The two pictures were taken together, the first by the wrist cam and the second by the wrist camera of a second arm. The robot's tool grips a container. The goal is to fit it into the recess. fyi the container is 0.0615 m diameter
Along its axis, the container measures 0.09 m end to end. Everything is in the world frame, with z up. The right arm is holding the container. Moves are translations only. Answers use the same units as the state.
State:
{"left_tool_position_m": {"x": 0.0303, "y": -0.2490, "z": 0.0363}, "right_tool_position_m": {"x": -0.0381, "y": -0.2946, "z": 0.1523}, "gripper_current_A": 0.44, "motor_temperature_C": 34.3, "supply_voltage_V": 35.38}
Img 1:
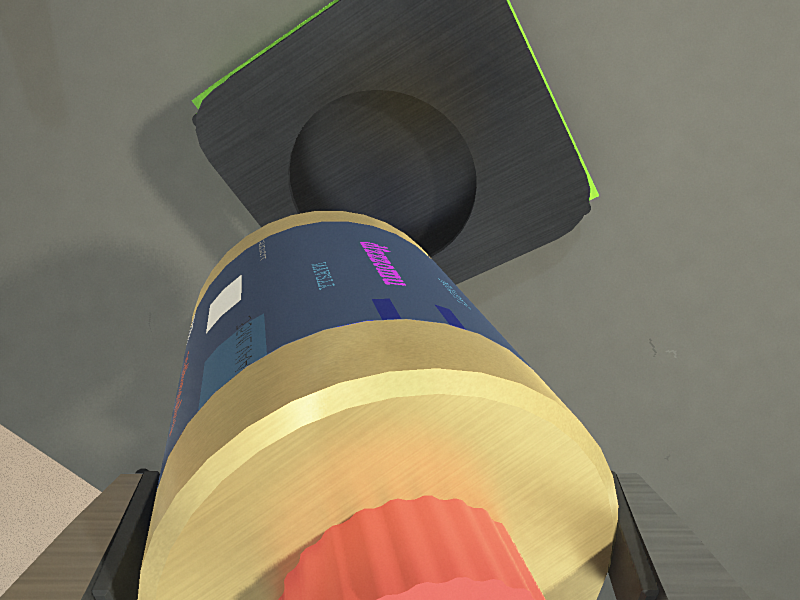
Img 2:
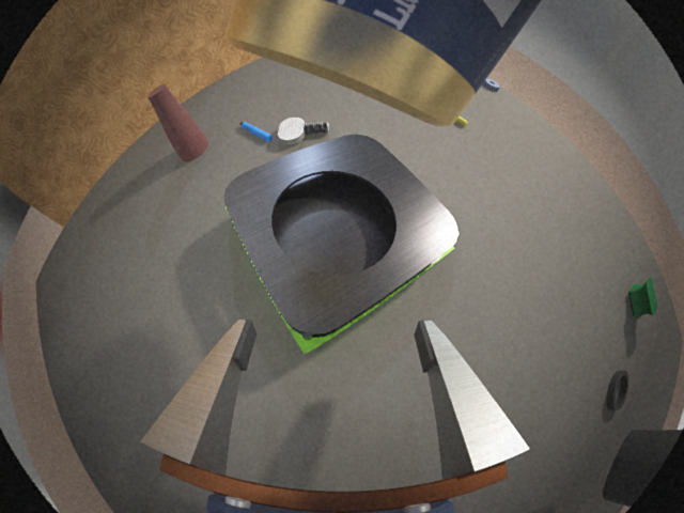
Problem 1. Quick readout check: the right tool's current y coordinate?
-0.2946 m
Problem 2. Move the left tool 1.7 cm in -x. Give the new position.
{"x": 0.0133, "y": -0.2490, "z": 0.0363}
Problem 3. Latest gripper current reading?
0.44 A
